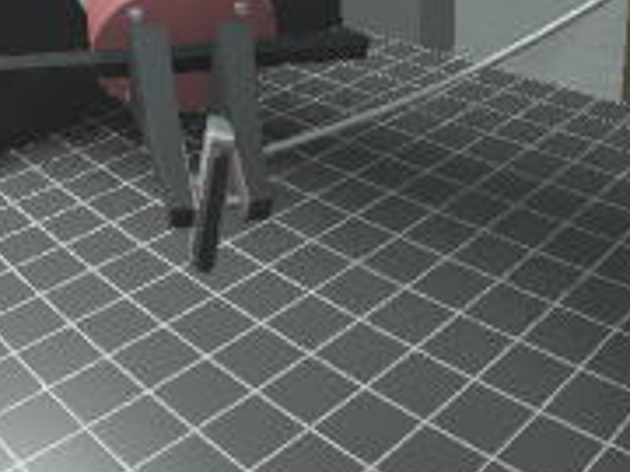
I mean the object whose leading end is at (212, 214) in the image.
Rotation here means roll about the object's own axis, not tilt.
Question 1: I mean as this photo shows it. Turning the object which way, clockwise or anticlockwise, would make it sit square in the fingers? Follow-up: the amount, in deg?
anticlockwise, 13°
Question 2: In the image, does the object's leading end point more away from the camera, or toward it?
toward
